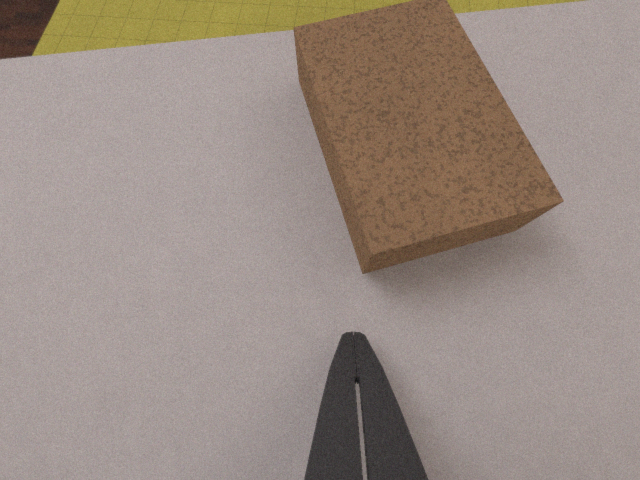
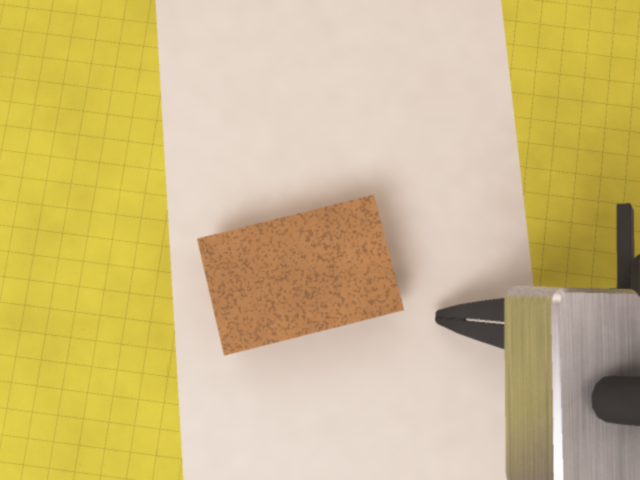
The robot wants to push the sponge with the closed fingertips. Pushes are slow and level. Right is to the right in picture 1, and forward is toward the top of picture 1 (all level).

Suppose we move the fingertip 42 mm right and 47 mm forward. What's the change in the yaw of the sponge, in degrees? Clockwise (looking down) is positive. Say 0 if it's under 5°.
-12

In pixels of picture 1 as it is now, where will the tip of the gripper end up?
(447, 221)

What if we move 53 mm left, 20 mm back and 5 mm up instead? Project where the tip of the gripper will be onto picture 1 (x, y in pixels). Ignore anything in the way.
(206, 392)
